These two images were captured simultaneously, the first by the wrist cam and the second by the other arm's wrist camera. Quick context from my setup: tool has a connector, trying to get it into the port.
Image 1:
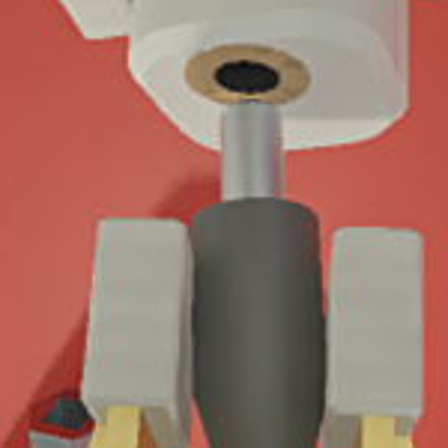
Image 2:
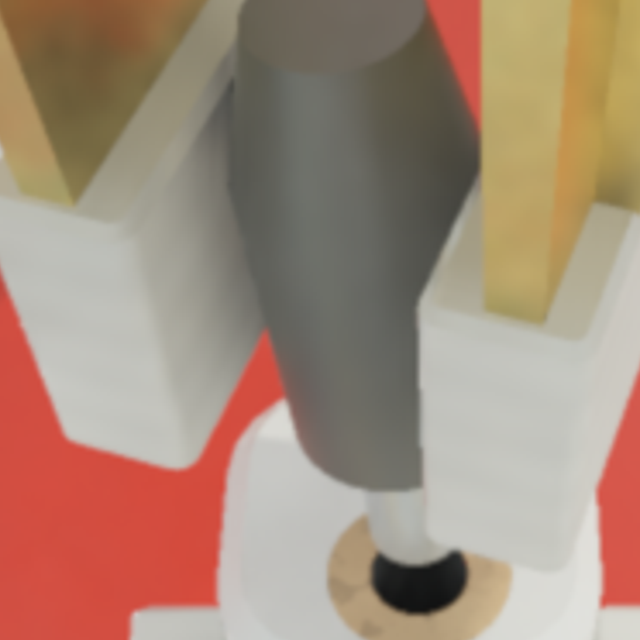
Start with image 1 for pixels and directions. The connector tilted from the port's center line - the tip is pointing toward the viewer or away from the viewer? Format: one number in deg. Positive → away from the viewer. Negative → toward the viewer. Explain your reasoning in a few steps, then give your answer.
If it were straight, the connector would be seen about 62° from end-on
It's seen about 61° from end-on
Its back end leans 62 - 61 = 1° toward the viewer, so its tip points away from the viewer
So: 1
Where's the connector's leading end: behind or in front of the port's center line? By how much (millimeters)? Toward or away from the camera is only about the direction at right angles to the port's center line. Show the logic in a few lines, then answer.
Image 1: tip at [250, 109], port at [247, 77]
Image 2: tip at [418, 533], port at [419, 573]
Let g be the gap along the axis, d the offset away from image 1's camera, and s the offset to the right in image 1
s ≈ 0.4 mm
In image 1 it looks 2.7 mm out along the axis: 0.87 g + 0.5 d = 2.7
In image 2 it looks 2.4 mm out along the axis: 0.55 g + 0.77 d + 0.34 s = 2.4
Solving: g = 2.4 mm, d = 1.2 mm
So: Behind, 1.2 mm
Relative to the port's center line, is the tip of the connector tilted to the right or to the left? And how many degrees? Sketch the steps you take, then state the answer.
Tip at [250, 109]
30 mm back along its center line: [263, 443]
If it were straight, that would be at [232, 444]
The difference has a component of 30.6 px to the right
At about 12.55 px/mm, that's 30.6 / 12.55 = 2.4 mm
Its back end leans asin(2.4 / 30) = 5° that way, so its tip points to the left
So: Left, 5 degrees
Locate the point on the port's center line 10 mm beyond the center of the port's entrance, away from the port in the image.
[241, 181]
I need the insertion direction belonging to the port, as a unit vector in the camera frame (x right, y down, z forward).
[0.03, -0.94, 0.33]
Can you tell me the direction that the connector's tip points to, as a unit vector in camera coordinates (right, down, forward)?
[-0.05, -0.94, 0.33]
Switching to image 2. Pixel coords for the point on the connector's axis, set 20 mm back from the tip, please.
[375, 275]
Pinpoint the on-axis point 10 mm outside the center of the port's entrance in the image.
[415, 471]
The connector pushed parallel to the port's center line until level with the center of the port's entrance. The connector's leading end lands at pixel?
[419, 557]
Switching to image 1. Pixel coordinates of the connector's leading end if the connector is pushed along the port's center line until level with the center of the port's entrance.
[251, 84]
